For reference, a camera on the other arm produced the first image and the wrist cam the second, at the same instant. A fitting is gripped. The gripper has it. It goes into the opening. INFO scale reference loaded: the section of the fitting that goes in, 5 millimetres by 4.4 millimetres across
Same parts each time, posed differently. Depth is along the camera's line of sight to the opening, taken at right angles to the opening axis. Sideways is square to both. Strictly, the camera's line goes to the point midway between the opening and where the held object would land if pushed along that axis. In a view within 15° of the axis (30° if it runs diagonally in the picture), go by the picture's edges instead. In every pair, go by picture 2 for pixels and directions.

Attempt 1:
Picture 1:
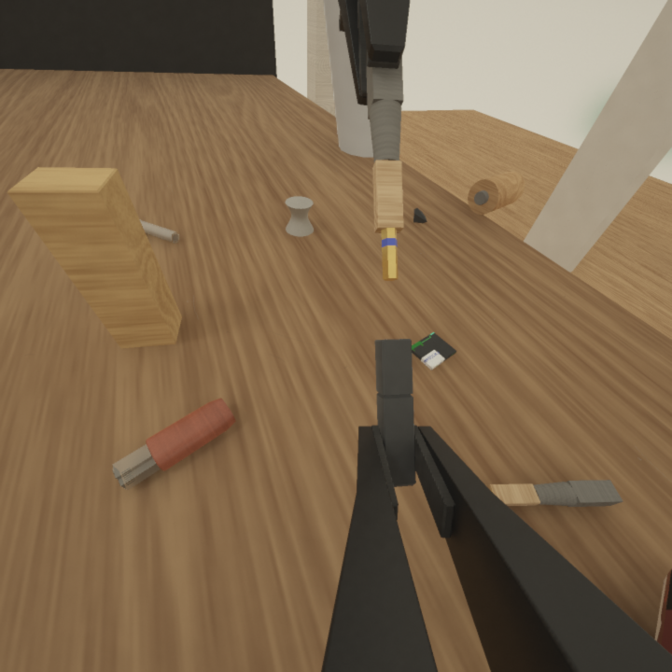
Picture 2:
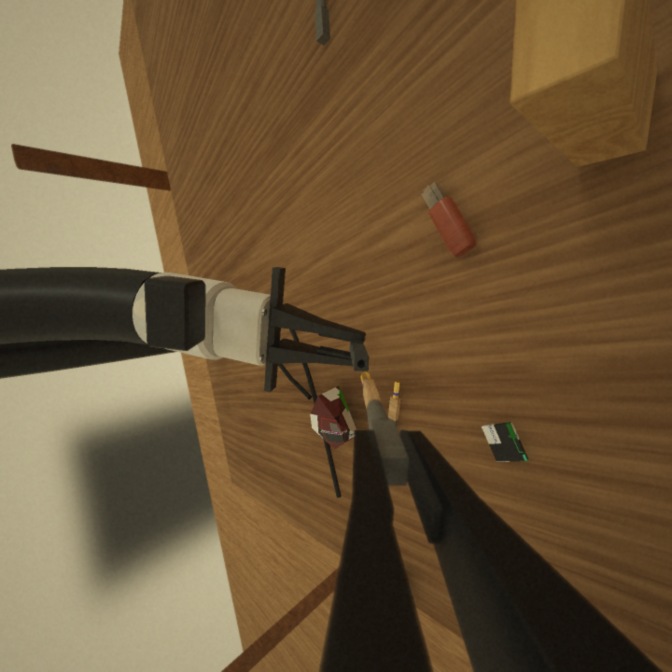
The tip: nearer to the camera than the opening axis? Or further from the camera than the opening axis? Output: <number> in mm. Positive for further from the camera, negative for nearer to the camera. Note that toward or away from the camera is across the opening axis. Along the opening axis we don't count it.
0.0
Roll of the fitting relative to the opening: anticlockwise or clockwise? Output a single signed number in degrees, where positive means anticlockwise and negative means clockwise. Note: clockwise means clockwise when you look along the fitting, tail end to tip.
0.0
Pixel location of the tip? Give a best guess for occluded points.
(364, 375)
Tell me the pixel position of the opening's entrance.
(361, 363)

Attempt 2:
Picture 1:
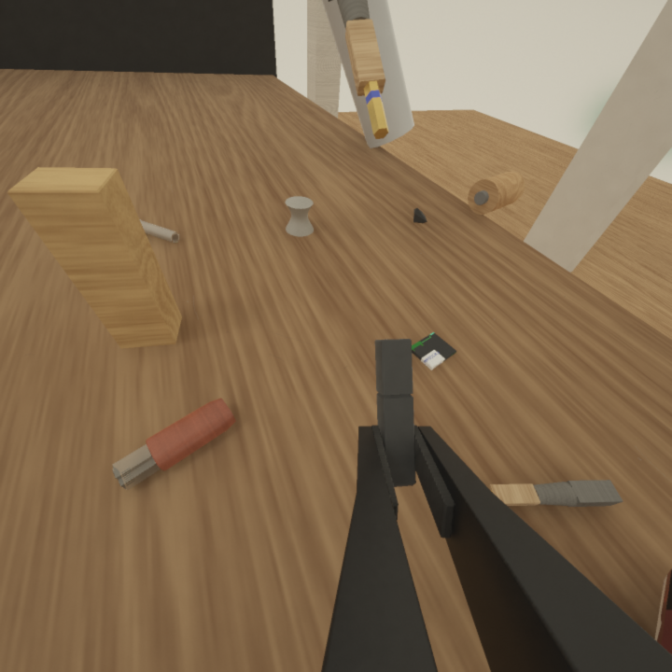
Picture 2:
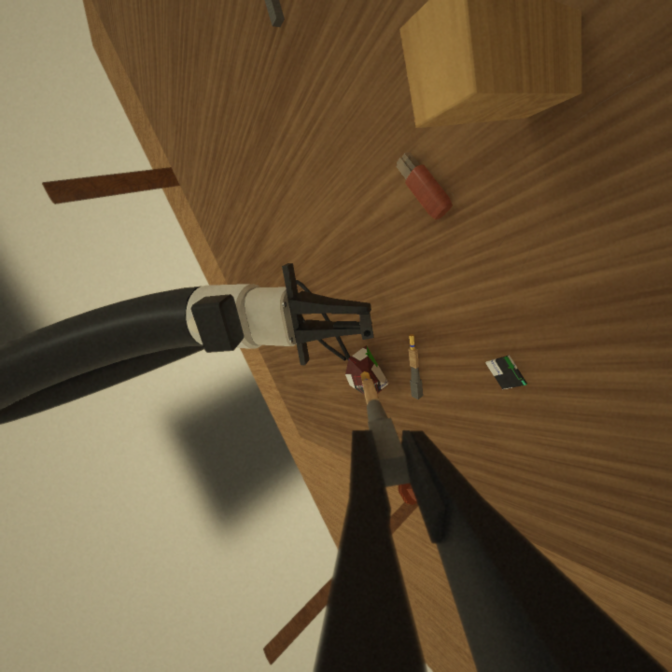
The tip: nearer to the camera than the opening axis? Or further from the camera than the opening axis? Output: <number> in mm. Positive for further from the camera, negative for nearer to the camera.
-2.2
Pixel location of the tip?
(364, 375)
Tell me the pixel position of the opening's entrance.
(367, 333)

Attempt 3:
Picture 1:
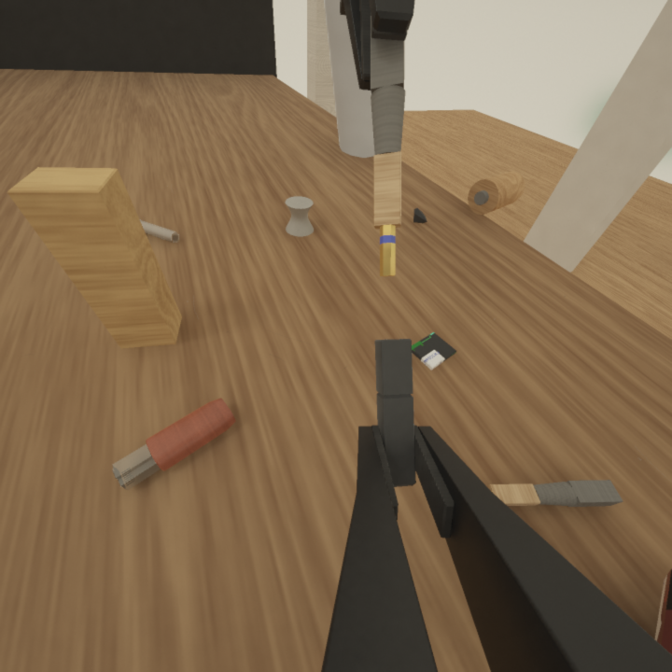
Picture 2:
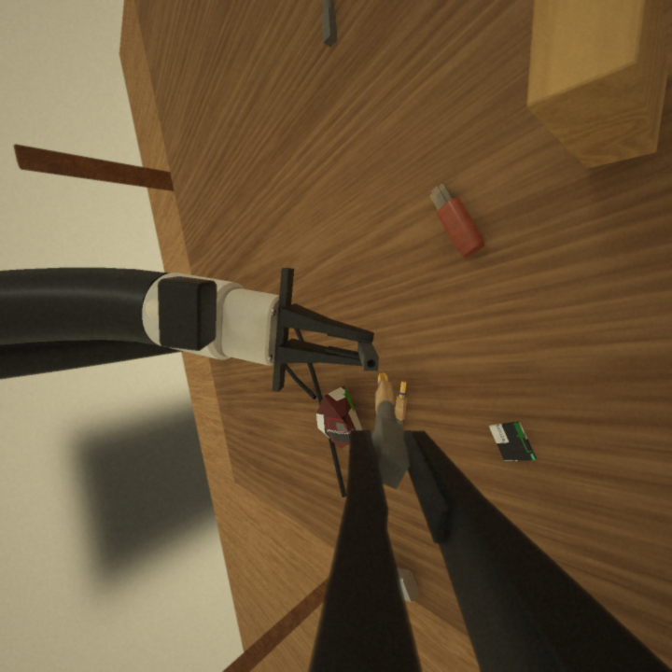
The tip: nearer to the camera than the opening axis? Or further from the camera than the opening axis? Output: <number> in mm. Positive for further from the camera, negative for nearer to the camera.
1.4
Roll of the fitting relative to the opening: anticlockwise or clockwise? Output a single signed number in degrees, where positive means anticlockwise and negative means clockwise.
-20.6
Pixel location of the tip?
(382, 376)
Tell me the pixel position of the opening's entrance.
(371, 363)

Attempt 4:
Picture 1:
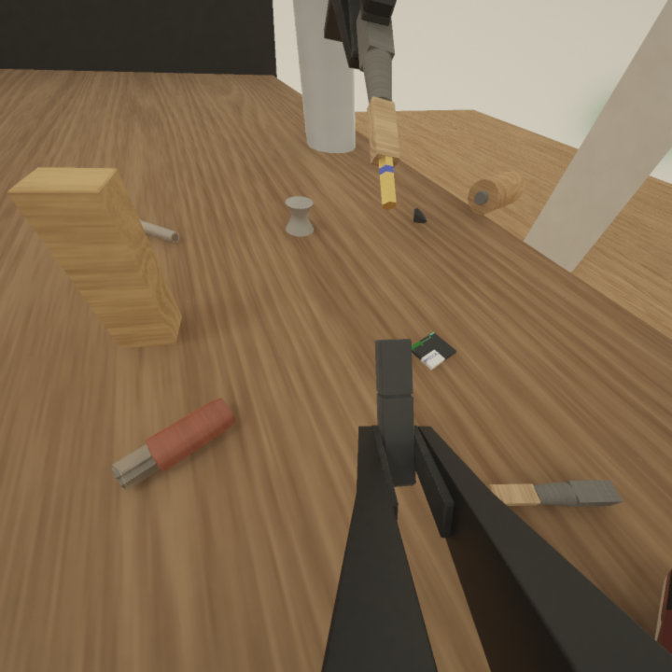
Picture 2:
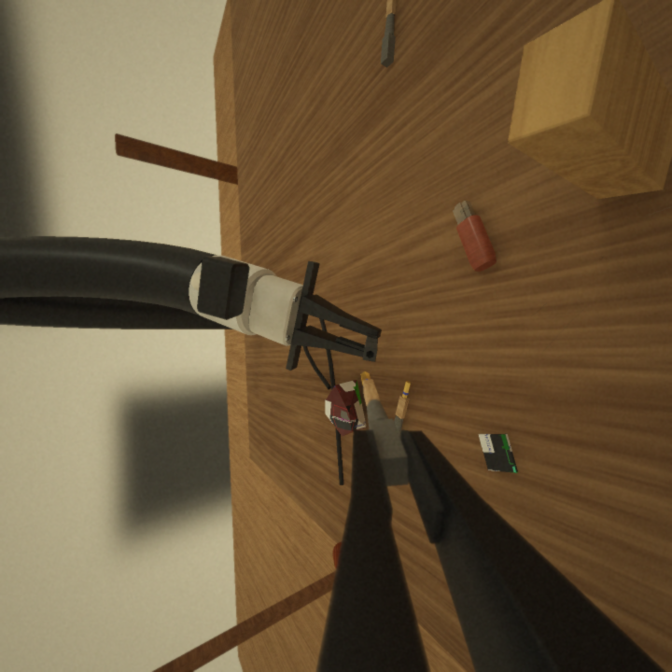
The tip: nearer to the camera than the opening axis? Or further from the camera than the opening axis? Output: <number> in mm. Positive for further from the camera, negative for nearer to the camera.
-0.1
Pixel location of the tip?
(364, 375)
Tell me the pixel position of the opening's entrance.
(370, 354)

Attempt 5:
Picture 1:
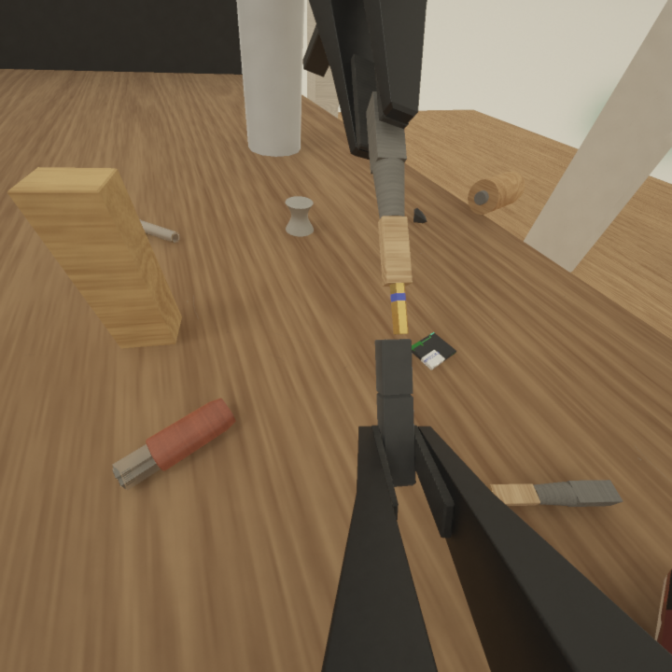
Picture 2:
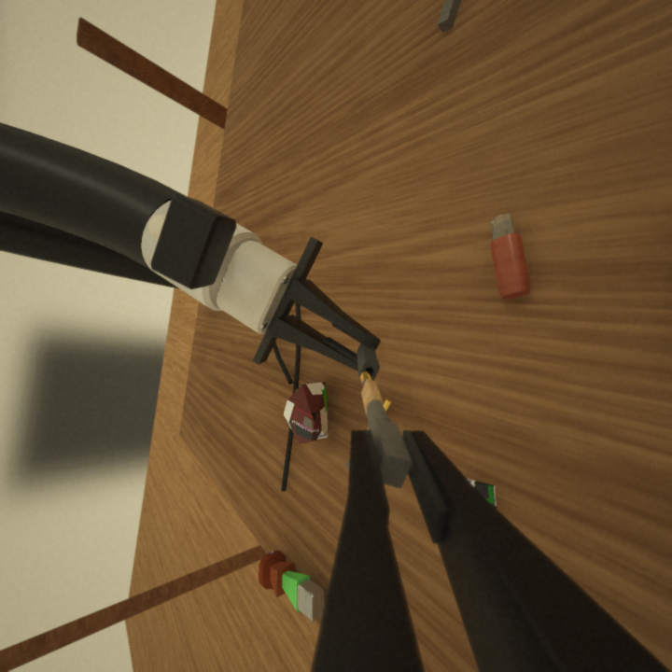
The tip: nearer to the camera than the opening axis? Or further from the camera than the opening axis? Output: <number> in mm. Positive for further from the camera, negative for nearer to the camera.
1.2
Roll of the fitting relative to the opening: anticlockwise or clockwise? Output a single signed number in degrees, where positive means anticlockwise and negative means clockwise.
2.9
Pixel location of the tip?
(364, 375)
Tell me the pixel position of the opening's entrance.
(369, 371)
